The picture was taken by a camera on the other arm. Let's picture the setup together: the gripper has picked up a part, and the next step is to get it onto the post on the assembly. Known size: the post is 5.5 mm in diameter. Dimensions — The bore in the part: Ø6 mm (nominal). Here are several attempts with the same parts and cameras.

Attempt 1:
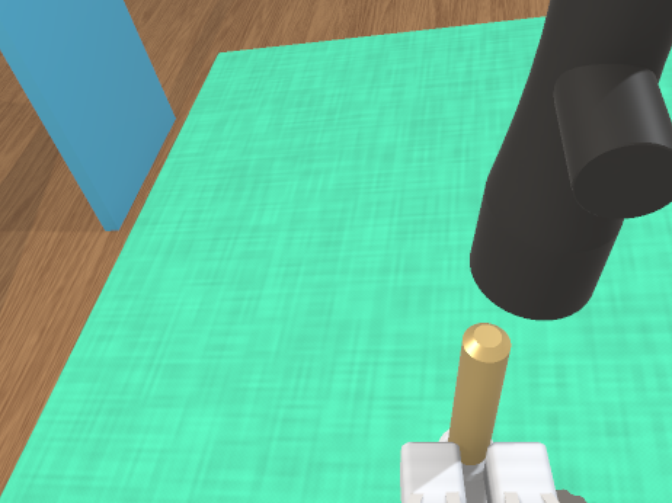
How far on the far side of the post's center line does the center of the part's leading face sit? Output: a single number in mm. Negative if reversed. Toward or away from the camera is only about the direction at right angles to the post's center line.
-10.2
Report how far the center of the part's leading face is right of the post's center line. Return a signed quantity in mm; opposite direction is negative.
2.8
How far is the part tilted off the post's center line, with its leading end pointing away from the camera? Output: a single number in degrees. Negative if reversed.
4
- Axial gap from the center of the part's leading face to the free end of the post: 23.6 mm

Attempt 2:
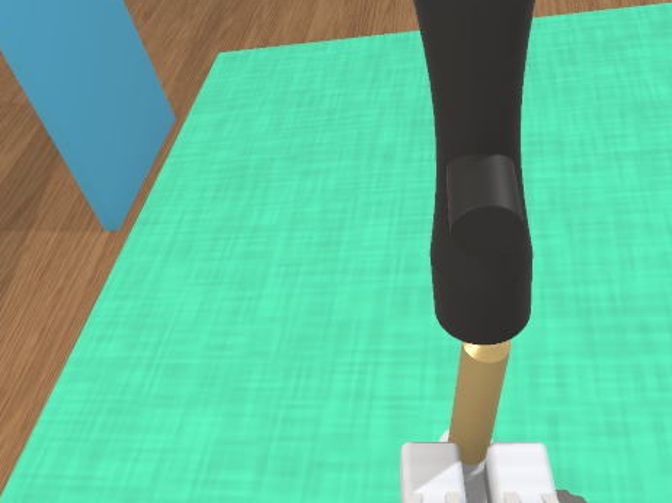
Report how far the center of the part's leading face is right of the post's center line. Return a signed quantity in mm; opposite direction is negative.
-1.1
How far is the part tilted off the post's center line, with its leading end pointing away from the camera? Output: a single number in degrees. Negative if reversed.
0
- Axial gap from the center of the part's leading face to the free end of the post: 4.9 mm

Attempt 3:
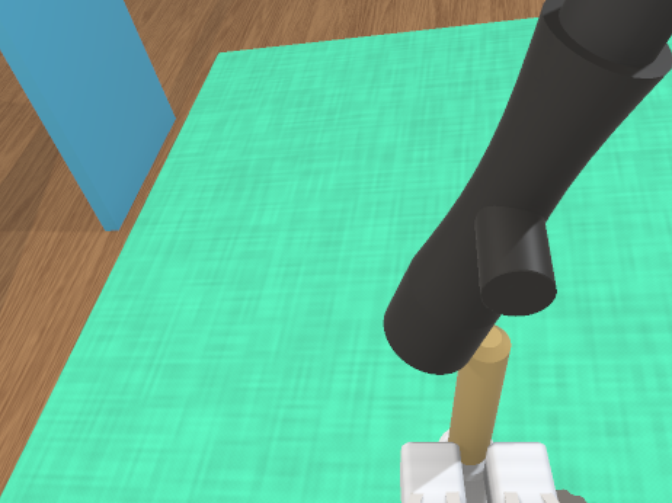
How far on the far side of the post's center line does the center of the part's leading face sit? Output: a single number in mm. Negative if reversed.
-3.5
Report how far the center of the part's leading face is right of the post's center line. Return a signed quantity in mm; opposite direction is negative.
-6.6
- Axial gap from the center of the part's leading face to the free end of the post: 3.2 mm

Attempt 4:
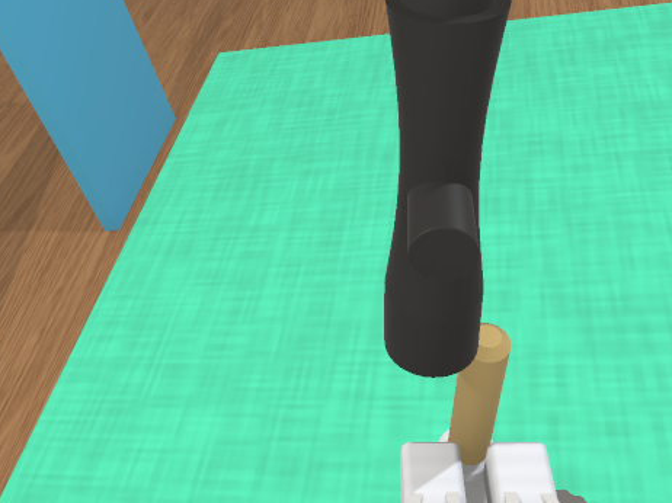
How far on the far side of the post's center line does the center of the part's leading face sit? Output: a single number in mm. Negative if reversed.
-2.8
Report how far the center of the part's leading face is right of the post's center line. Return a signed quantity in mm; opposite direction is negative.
-6.2
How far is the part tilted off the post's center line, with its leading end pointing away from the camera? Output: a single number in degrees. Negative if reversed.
-7
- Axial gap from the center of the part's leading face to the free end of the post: 0.8 mm

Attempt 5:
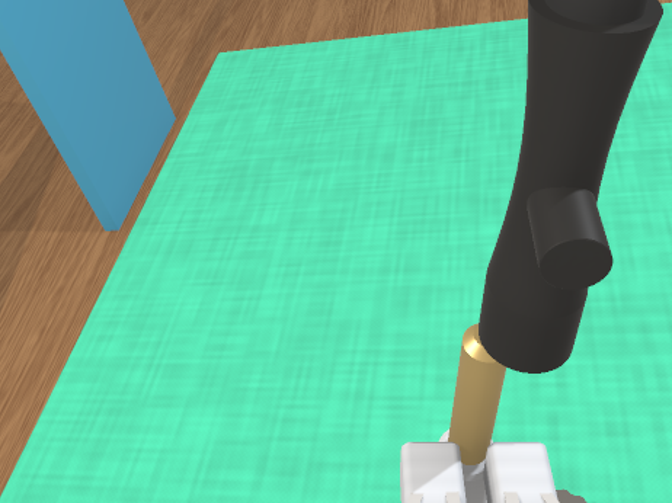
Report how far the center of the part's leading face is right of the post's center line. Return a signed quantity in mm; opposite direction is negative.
4.0
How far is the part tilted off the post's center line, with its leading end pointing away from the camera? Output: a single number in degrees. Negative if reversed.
-3
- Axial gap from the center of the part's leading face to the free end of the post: 1.5 mm

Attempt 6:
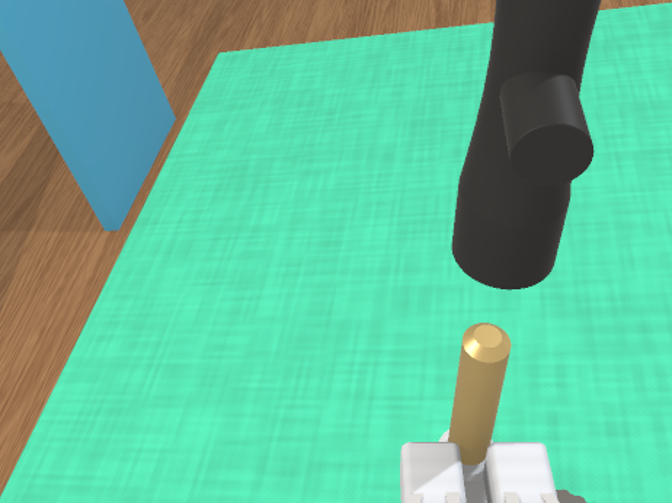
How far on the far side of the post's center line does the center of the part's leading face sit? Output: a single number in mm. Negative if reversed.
0.0
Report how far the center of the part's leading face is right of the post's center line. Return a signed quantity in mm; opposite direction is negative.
0.0
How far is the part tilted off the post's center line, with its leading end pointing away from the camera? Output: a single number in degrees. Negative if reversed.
0
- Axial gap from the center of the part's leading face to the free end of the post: 14.1 mm

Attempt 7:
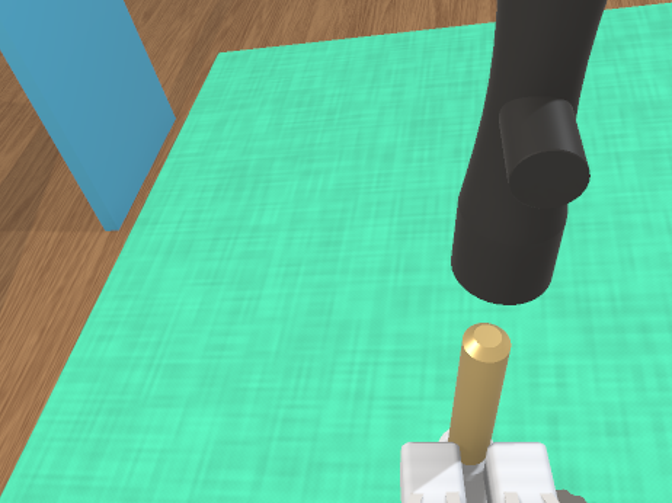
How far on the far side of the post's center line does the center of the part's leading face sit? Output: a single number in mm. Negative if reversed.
0.0
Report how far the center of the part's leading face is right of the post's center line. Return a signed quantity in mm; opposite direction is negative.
0.1
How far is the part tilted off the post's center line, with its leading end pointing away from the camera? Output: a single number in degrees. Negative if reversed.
0
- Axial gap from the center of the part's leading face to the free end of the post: 11.8 mm

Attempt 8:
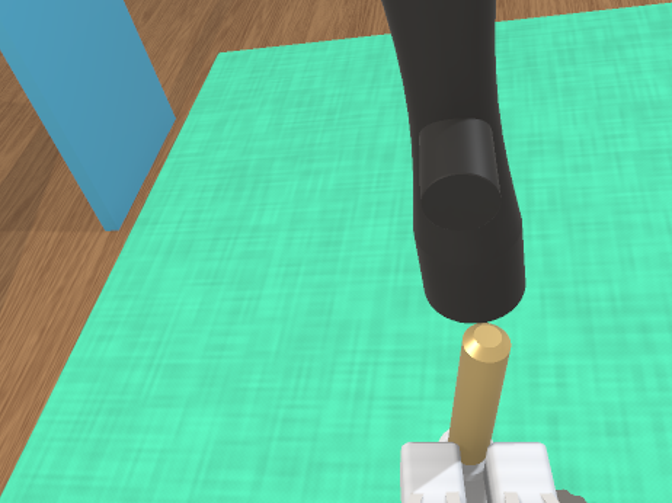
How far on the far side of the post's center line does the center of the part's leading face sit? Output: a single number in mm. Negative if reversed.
-2.1
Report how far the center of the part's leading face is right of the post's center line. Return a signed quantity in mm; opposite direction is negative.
-2.3
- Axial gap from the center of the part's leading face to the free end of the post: 10.7 mm
